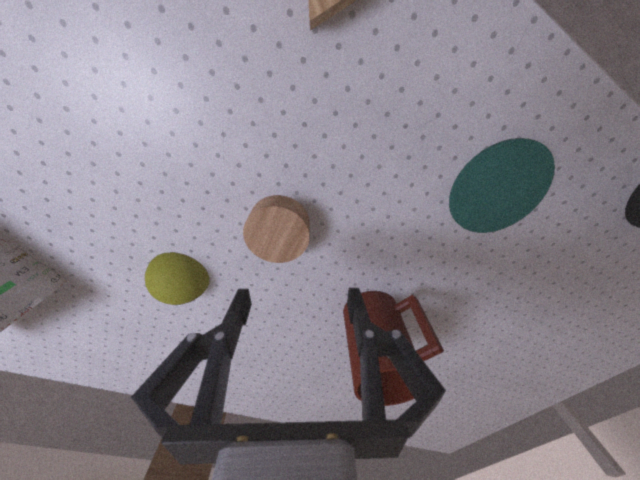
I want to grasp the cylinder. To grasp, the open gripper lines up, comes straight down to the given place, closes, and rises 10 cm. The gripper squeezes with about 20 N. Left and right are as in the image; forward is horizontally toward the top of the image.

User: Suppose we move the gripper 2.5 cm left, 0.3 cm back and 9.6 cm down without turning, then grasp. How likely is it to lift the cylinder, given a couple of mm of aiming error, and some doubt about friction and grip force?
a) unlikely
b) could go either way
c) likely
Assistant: c

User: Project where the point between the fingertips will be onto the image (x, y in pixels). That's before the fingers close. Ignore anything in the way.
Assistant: (280, 232)

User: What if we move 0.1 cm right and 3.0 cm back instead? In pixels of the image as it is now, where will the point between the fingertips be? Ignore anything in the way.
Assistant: (302, 324)

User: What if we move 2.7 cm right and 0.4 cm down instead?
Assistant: (336, 290)

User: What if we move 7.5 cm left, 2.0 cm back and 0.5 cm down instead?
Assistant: (203, 312)

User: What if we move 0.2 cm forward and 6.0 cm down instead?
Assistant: (302, 246)
